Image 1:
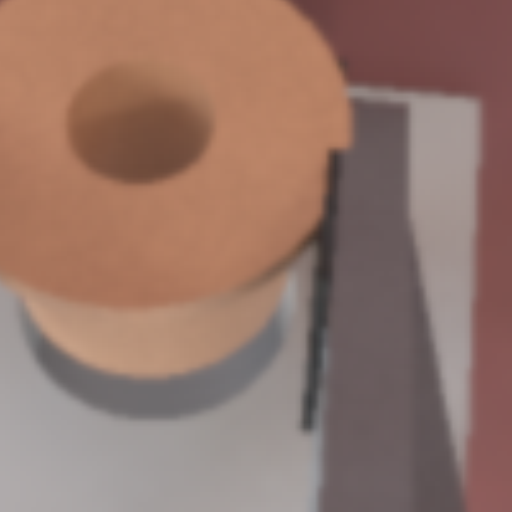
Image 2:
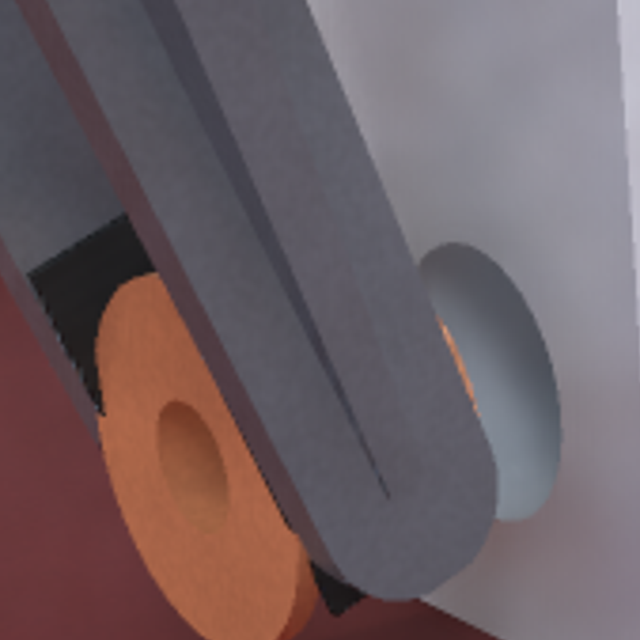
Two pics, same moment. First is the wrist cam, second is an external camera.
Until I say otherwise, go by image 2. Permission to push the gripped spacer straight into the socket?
Yes. It's lined up and straight, so guide it straight in.
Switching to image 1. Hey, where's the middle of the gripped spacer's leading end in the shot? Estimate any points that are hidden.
[155, 250]
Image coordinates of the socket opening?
[157, 291]
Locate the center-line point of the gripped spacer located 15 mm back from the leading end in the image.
[142, 140]
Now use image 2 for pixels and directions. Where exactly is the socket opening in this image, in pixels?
[480, 383]
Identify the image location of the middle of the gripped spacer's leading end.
[402, 404]
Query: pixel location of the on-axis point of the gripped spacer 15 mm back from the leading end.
[222, 458]
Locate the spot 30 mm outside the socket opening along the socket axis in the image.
[110, 482]
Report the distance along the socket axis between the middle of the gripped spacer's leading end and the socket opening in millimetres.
6.7 mm
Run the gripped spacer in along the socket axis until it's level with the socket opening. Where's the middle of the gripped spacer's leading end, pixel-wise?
[480, 383]
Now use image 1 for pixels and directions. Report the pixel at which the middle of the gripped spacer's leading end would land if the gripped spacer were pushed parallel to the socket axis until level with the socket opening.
[157, 291]
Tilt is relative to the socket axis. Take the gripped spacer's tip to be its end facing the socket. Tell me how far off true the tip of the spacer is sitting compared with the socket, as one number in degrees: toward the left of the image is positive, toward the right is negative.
-2°
